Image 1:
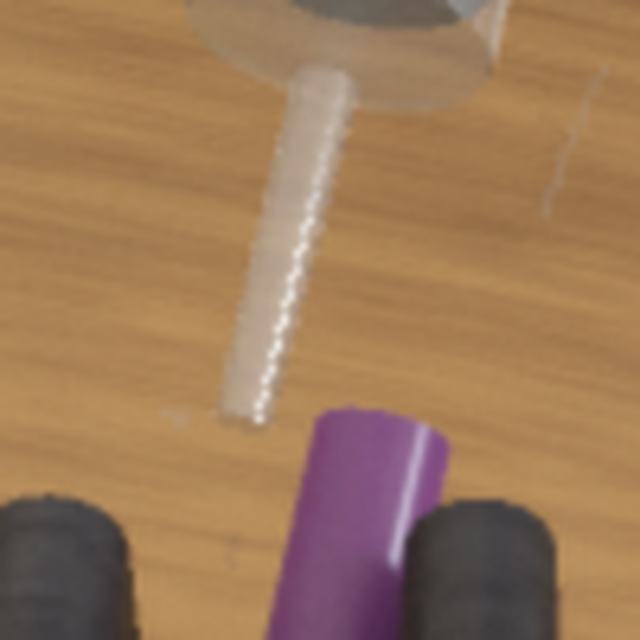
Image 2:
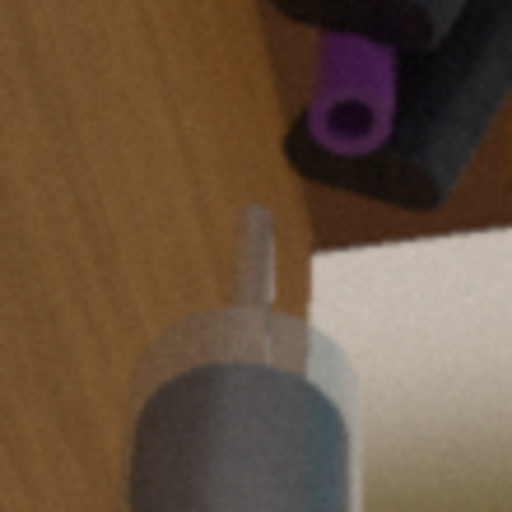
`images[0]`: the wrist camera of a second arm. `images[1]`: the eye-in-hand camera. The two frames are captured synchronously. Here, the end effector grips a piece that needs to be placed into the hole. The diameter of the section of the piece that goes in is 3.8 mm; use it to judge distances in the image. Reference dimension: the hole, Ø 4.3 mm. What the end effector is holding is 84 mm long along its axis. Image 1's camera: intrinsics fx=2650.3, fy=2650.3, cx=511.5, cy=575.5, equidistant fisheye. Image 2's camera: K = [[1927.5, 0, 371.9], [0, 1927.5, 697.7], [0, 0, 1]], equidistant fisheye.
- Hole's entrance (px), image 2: (350, 120)
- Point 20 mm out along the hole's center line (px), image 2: (342, 258)
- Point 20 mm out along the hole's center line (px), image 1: (459, 100)

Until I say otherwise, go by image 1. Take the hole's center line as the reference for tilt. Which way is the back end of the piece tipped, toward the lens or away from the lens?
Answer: Toward the lens

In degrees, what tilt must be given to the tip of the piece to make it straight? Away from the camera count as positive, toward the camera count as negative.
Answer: -2°
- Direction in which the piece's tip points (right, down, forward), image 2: [-0.01, -0.76, 0.65]
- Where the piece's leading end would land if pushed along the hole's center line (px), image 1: (231, 464)
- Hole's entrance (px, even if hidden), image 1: (382, 436)
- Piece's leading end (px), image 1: (241, 424)
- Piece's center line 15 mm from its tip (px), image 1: (301, 181)
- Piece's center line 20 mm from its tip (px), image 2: (246, 362)
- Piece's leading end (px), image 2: (255, 218)
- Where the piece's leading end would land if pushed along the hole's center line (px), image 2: (257, 203)

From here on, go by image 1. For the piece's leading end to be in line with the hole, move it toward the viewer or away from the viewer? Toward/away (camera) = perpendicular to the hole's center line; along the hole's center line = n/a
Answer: Toward

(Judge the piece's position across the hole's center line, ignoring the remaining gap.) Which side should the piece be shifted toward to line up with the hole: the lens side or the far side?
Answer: the lens side
